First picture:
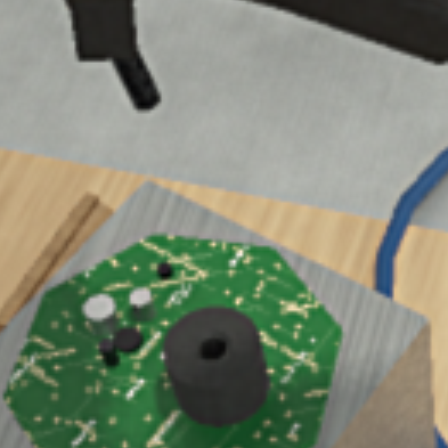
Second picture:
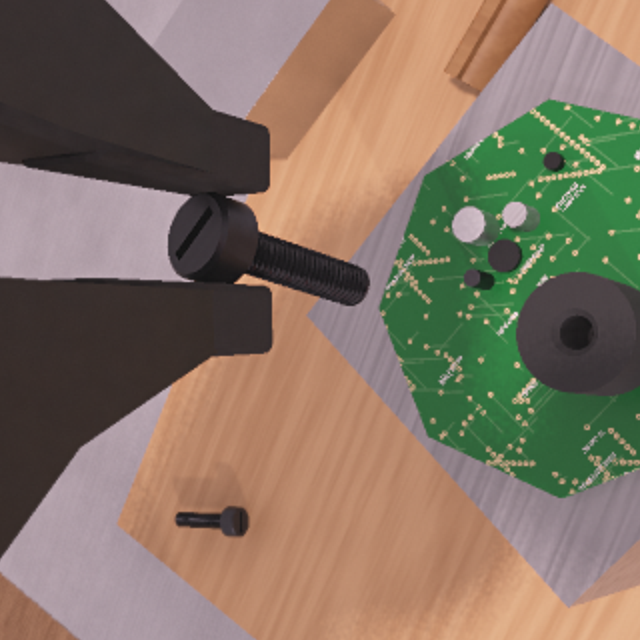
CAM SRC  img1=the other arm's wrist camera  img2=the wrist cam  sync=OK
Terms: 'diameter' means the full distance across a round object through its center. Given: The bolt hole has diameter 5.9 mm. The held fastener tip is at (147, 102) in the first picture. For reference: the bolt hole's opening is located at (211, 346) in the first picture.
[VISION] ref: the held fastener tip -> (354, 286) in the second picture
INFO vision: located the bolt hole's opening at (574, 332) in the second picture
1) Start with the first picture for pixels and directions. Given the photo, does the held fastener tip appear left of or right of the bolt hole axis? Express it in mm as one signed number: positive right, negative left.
0.6

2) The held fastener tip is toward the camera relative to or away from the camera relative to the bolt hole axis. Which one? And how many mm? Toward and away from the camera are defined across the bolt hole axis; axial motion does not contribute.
0.2 mm toward

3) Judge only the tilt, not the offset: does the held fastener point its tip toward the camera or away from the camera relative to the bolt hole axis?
Toward

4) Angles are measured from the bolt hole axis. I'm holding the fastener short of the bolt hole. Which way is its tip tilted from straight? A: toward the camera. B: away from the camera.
A

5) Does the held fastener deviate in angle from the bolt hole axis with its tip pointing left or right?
Right

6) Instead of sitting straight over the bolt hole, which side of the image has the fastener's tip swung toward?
Right
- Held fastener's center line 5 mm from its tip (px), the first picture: (136, 79)
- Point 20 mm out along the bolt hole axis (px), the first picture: (195, 288)
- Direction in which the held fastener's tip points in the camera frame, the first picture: [0.20, 0.60, 0.77]
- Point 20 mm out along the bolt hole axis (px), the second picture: (526, 322)
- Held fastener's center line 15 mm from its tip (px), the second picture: (265, 257)
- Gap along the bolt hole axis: 71.6 mm
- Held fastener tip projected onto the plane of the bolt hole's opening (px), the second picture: (577, 332)
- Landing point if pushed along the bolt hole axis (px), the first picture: (214, 346)
